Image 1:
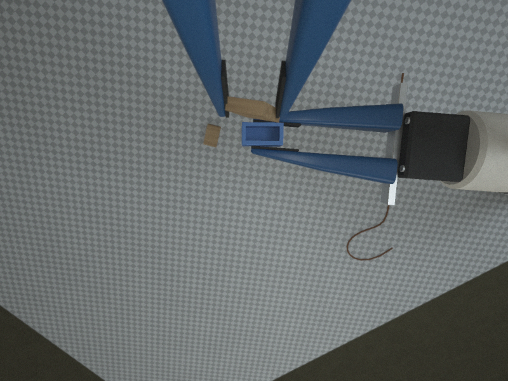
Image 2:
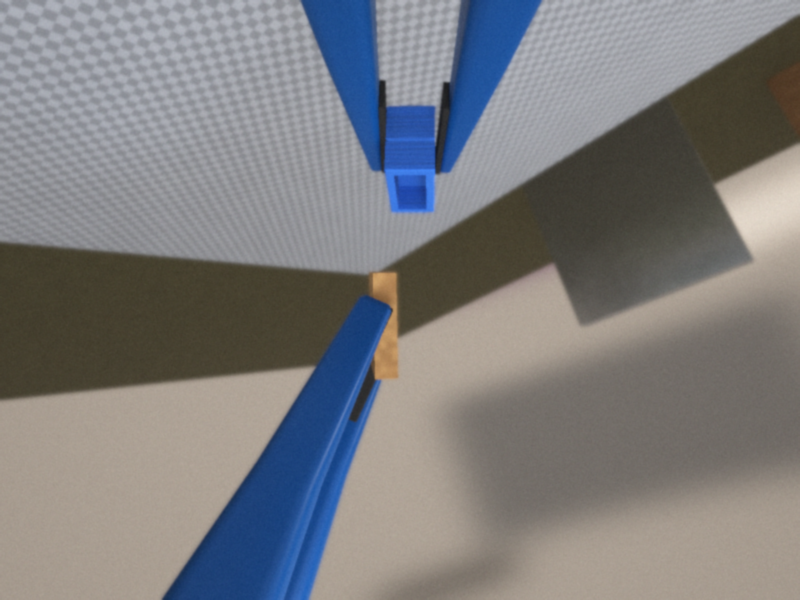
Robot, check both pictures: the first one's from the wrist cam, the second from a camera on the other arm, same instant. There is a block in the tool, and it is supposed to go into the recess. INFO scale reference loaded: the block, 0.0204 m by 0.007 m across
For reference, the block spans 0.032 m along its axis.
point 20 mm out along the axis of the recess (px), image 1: (264, 130)
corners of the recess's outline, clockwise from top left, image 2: (393, 175), (426, 175), (426, 209), (398, 209)
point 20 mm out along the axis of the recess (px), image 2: (410, 249)
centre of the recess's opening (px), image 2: (411, 193)
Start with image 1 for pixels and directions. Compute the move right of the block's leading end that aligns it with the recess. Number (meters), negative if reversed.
0.001
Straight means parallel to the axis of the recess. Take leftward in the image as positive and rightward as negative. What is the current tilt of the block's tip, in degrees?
-21°
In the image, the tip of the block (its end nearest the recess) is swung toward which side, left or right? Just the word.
right
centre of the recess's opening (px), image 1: (262, 133)
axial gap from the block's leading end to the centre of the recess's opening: 0.027 m
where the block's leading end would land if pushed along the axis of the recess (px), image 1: (261, 120)
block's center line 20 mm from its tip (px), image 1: (252, 109)
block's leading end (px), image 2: (381, 271)
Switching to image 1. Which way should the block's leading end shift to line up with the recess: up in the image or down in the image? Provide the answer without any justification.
down
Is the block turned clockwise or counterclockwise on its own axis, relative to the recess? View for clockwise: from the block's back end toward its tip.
clockwise
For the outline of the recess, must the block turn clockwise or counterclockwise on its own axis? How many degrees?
counterclockwise, 10°
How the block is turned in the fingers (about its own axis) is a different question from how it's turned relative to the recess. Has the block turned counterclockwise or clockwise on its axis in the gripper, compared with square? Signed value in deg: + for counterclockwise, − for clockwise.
-10
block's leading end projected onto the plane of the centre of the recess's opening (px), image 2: (384, 194)
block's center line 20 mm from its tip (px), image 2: (383, 334)
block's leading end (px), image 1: (263, 114)
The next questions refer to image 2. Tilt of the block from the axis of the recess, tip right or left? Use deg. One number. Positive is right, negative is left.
-3
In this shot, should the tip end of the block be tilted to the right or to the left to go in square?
It should be tilted to the right.
